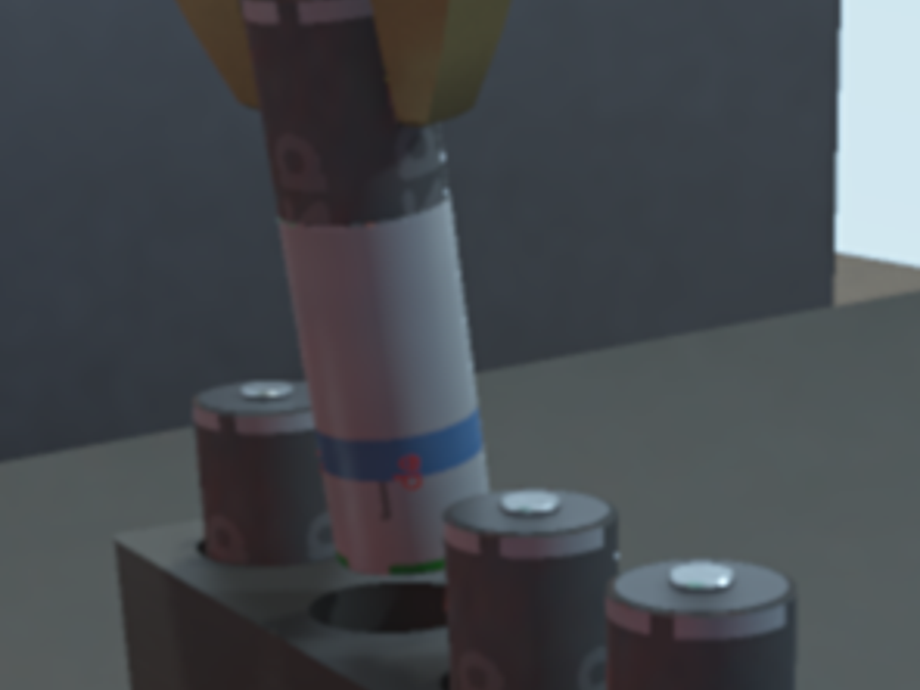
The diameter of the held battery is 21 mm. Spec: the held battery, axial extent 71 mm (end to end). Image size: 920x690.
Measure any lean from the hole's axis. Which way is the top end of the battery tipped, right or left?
It's tipped left.
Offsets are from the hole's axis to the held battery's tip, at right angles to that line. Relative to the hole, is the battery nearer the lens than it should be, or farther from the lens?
Nearer
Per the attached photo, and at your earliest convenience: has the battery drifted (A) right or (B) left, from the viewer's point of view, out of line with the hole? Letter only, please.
A
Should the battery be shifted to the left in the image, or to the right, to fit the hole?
It should be shifted to the left.
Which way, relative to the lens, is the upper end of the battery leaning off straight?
Toward the lens
